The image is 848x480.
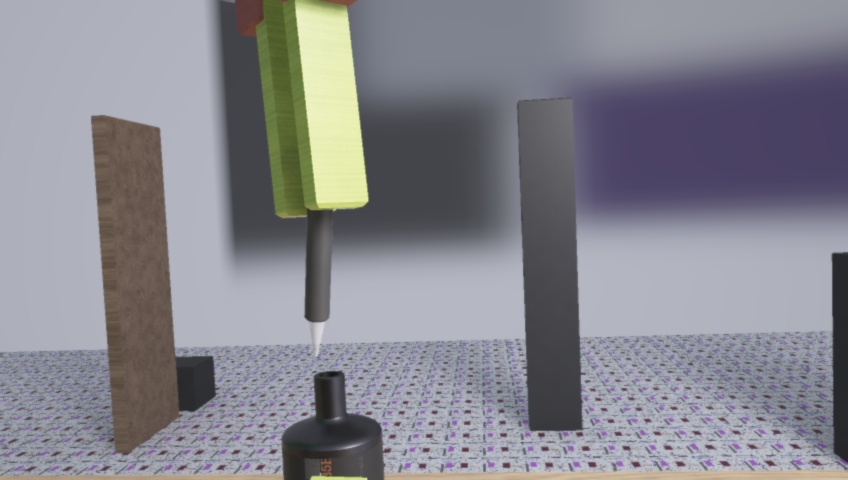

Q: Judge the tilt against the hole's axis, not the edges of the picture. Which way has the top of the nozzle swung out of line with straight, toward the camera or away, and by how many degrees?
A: Toward the camera, 8°
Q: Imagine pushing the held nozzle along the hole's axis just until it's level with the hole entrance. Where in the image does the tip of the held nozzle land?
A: [316, 376]
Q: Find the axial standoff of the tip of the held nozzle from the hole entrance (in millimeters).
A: 8.4 mm
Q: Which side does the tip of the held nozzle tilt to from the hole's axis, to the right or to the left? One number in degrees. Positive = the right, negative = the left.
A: -5
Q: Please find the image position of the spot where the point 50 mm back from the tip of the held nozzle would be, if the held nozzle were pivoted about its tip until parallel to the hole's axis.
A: [308, 230]
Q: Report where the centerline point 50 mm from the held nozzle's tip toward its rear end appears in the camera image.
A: [319, 232]
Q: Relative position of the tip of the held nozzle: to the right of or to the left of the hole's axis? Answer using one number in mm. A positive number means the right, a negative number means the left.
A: -4.8
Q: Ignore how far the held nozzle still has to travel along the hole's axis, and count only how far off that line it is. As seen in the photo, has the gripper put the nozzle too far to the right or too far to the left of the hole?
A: It has put it too far to the left.
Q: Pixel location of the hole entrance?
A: [329, 374]
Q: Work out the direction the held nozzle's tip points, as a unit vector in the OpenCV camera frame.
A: [-0.06, 0.98, 0.19]
